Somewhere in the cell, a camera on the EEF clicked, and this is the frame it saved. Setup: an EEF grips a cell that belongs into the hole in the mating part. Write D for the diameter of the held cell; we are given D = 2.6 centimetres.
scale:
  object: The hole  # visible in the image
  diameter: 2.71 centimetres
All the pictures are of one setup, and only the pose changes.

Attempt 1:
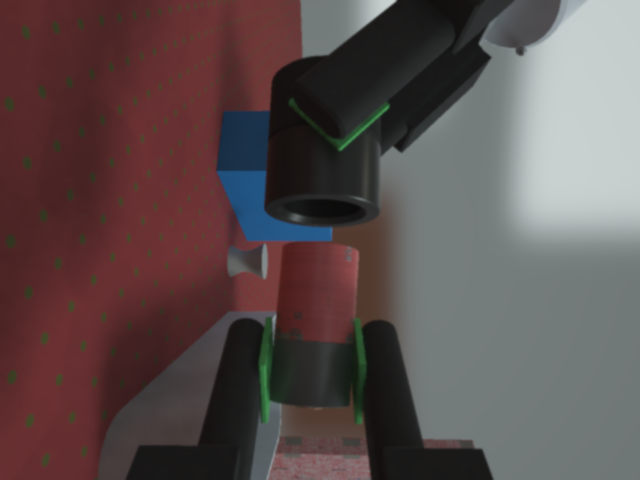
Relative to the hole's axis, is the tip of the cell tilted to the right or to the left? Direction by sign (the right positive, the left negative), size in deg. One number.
2

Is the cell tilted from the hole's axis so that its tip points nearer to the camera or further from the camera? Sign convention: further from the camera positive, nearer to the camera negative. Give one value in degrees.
-1

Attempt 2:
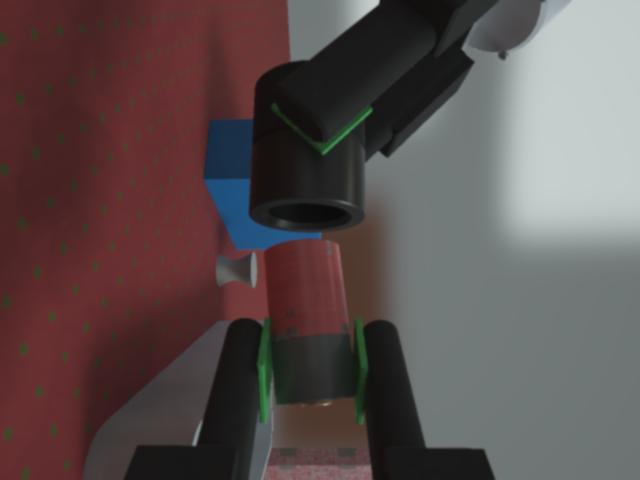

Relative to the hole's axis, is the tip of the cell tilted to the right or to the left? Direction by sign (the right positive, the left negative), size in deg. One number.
-7

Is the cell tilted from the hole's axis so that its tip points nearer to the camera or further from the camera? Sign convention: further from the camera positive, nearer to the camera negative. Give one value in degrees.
4

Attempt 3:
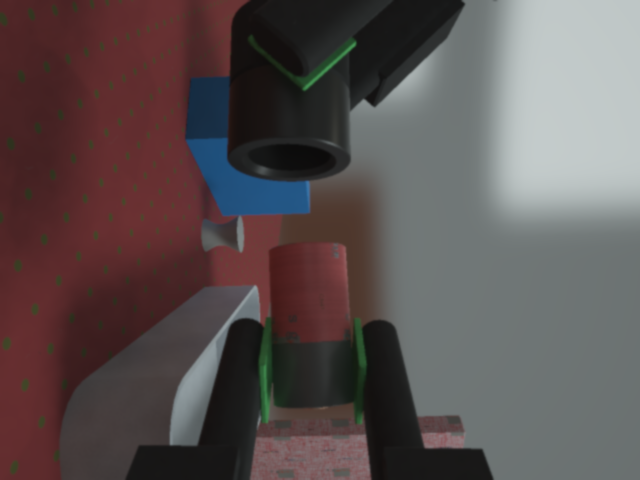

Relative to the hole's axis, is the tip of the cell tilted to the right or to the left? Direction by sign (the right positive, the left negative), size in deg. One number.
-3

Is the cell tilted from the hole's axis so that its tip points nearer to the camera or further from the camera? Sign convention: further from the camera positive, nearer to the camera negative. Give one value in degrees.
0

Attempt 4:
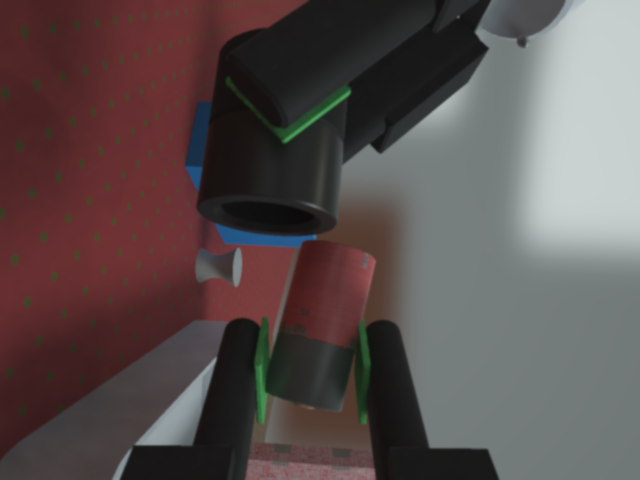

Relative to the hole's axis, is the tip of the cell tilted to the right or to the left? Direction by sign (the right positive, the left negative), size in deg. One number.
9

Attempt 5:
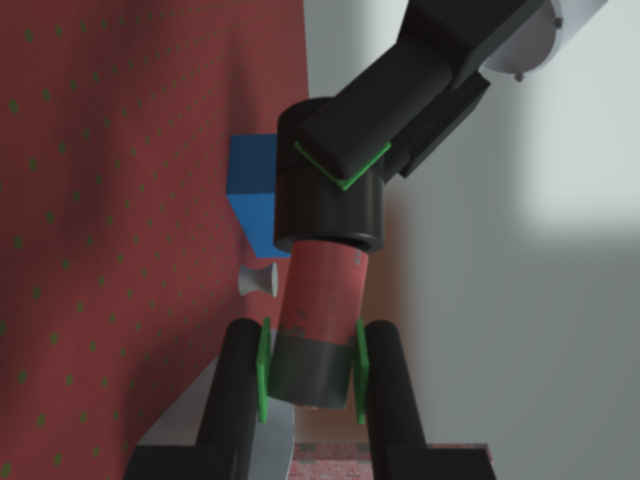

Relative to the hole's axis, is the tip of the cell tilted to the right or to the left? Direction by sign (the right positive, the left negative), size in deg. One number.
9

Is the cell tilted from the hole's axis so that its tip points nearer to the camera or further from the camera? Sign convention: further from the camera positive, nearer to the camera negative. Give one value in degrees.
0

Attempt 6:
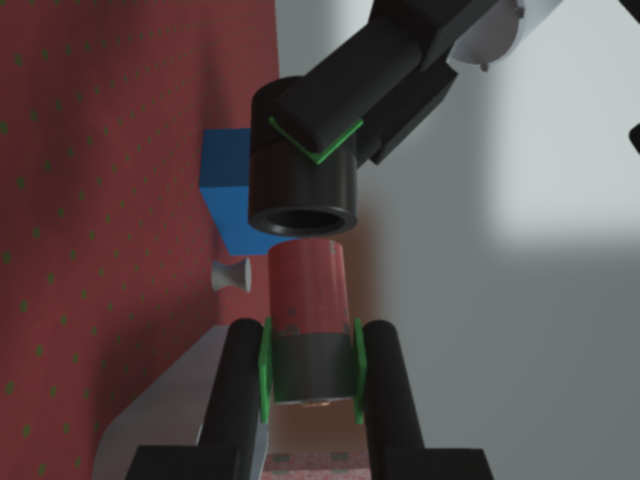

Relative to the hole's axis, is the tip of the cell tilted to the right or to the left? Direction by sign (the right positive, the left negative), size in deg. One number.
-4

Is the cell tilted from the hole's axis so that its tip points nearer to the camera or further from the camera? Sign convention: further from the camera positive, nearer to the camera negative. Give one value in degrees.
5

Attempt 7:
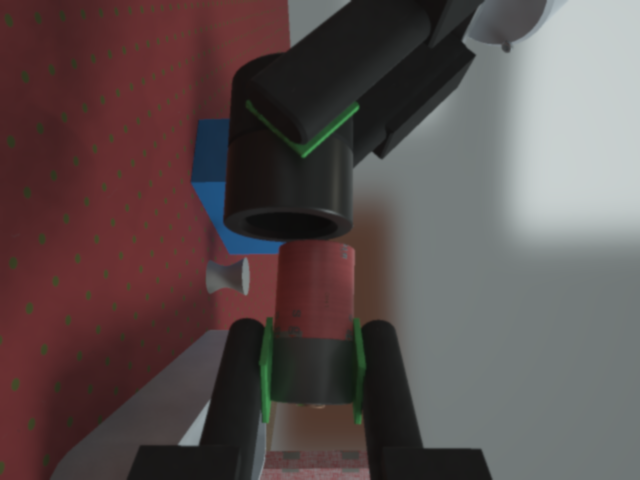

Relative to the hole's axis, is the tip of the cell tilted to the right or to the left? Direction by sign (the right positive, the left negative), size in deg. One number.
1

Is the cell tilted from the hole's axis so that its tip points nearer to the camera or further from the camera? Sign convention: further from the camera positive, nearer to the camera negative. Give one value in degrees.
1

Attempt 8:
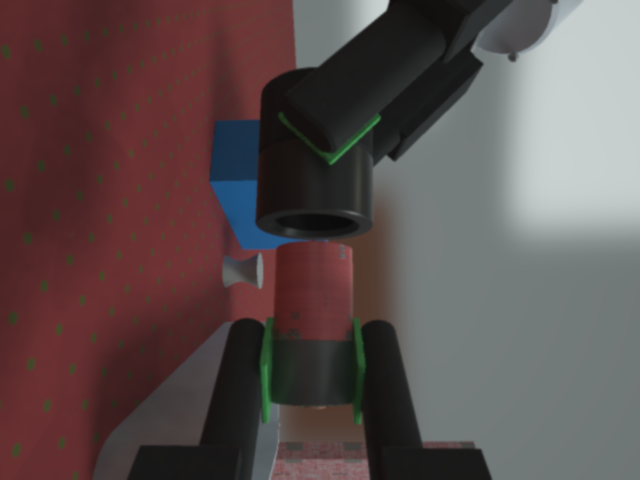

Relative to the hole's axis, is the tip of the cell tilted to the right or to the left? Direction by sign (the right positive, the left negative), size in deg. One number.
0

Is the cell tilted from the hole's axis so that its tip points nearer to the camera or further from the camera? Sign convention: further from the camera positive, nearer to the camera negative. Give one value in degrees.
0
